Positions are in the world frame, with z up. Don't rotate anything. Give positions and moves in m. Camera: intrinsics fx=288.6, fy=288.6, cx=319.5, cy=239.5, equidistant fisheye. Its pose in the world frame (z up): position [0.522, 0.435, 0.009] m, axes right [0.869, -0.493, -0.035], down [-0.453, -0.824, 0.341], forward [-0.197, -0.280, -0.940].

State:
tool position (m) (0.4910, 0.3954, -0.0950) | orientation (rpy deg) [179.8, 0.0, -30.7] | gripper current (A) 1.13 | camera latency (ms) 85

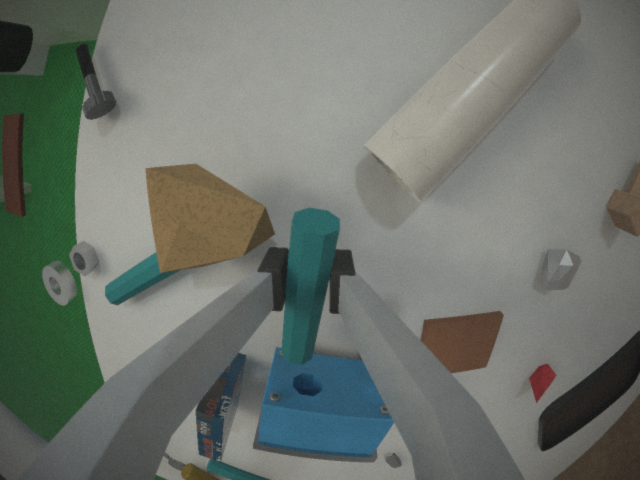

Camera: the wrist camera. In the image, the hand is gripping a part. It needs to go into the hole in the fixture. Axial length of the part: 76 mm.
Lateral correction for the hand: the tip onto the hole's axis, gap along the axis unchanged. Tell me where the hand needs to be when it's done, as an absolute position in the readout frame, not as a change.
(0.4974, 0.3900, -0.0889)
